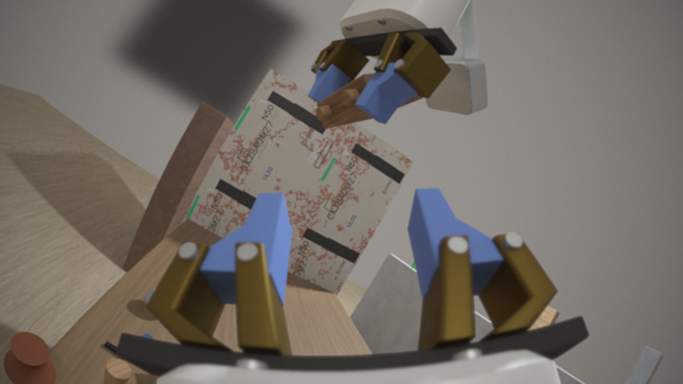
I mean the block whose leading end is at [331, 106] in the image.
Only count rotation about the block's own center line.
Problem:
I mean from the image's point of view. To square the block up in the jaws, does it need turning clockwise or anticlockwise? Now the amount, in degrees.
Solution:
clockwise, 23 degrees
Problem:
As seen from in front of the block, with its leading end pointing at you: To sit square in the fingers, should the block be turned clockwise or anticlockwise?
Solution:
clockwise
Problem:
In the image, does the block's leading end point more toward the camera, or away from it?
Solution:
toward
